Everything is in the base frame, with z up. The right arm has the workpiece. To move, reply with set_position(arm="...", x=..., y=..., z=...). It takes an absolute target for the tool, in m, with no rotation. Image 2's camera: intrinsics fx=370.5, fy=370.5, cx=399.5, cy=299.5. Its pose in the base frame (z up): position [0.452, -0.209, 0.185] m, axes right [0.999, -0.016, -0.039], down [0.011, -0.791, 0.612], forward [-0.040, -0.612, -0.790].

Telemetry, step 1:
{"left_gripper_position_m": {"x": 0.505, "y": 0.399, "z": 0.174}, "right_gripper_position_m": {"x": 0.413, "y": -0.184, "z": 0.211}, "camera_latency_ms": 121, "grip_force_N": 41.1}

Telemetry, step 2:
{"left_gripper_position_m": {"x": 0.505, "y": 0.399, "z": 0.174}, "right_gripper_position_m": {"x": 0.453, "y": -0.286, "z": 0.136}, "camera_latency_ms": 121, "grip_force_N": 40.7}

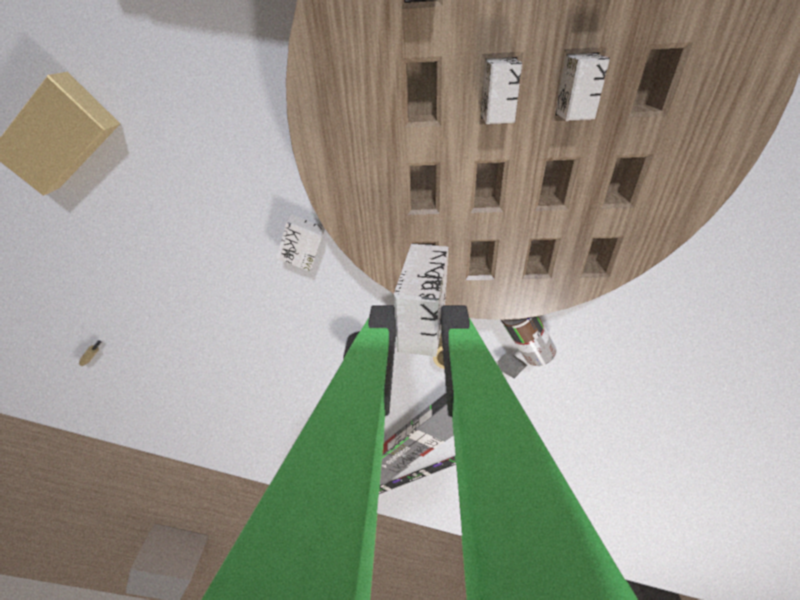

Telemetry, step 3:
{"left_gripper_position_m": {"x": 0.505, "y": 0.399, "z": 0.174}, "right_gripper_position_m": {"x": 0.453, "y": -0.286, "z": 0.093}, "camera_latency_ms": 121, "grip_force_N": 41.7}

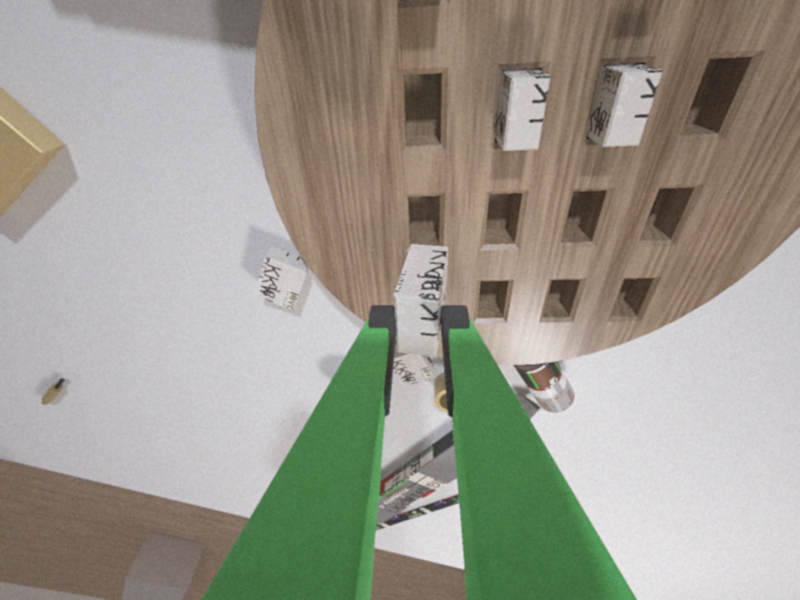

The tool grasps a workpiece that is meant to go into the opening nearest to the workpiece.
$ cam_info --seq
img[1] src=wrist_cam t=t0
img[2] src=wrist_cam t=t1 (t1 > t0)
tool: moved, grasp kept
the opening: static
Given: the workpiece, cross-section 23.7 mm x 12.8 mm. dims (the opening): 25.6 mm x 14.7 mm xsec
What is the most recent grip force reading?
41.7 N
